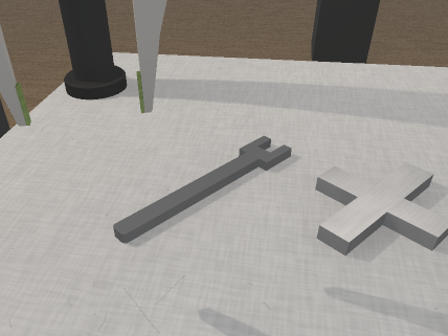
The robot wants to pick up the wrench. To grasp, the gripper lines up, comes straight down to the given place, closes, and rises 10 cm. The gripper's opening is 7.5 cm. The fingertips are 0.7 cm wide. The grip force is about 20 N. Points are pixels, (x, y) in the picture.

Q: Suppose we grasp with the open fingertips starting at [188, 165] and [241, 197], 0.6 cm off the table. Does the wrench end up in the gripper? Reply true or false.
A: true
